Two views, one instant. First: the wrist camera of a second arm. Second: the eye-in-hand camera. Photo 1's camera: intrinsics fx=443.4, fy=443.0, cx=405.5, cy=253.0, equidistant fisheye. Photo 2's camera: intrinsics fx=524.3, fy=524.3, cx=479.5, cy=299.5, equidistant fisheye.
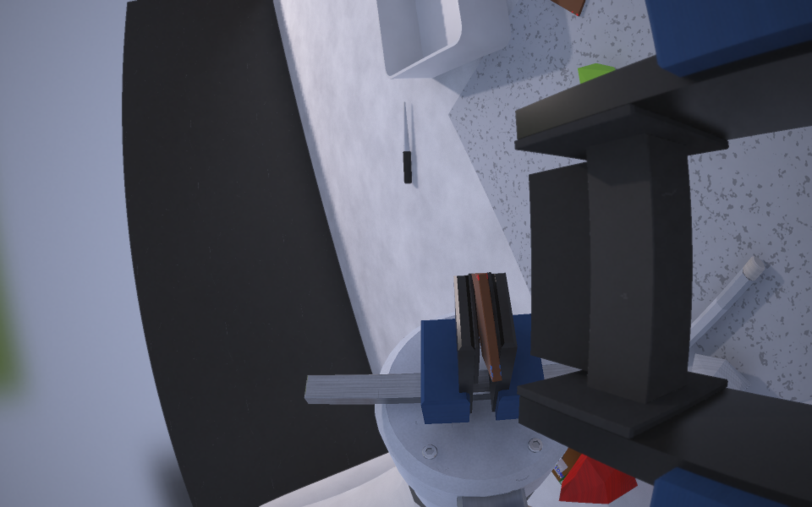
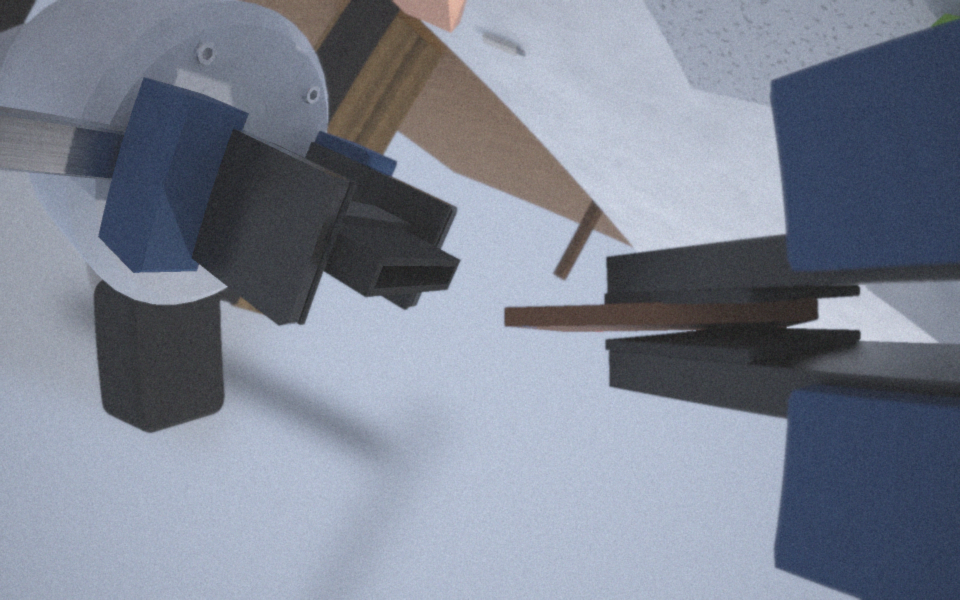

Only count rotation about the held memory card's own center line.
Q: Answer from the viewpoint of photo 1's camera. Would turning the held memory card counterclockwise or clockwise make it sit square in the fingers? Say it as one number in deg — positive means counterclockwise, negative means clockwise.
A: -5
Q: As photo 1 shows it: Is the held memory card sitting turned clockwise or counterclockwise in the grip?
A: Counterclockwise
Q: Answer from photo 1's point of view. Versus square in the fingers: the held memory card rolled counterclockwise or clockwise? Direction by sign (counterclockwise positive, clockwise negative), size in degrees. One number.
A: 5
